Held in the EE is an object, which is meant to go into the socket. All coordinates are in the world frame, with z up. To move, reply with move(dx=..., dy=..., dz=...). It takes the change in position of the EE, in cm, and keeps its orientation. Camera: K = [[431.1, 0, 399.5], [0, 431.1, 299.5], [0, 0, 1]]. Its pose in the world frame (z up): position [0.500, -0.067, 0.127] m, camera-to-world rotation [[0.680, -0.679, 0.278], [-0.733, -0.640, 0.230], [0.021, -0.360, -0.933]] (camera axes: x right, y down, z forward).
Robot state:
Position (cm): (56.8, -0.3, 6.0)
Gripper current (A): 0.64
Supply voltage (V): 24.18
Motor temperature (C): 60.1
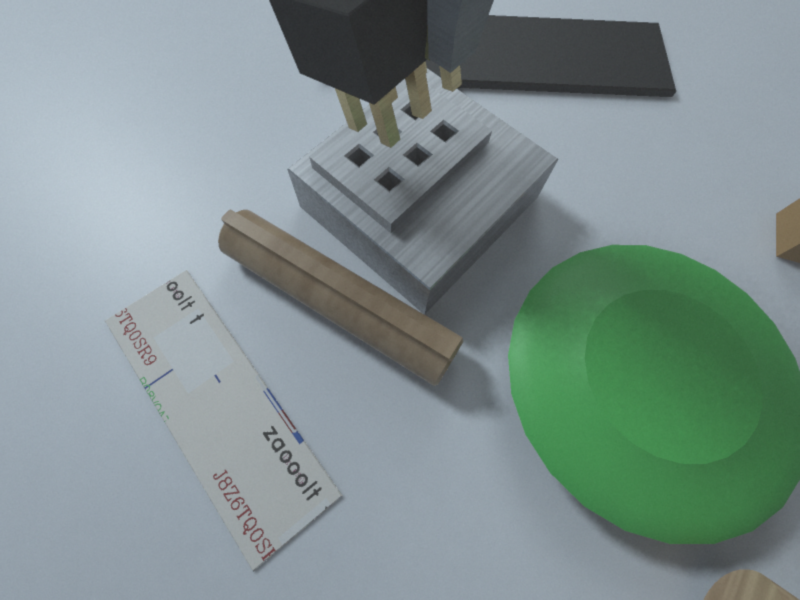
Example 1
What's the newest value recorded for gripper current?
0.64 A
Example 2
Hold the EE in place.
move(dx=0.0, dy=0.0, dz=0.0)
